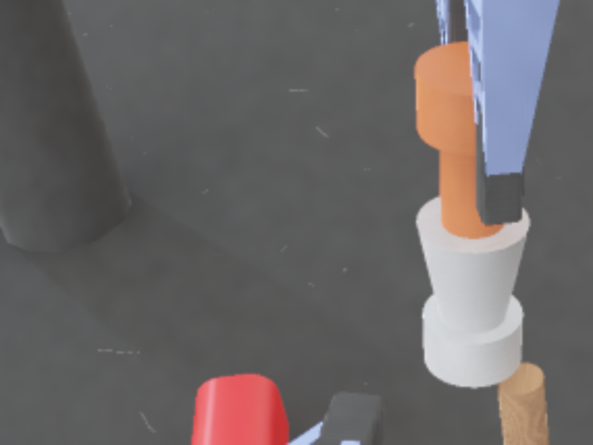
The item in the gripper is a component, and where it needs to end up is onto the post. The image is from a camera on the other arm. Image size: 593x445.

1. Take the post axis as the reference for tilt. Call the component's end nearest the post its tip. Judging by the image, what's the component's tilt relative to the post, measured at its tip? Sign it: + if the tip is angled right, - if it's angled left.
-5.9°
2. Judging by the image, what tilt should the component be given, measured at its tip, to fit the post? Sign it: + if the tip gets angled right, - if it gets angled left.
5.9°
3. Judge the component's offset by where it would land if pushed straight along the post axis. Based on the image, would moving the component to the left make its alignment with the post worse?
Yes
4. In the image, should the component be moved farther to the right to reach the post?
Yes
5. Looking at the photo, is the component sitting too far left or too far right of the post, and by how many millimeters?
Too far left, 10 mm
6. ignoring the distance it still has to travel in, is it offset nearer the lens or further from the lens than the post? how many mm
further from the lens, 7 mm
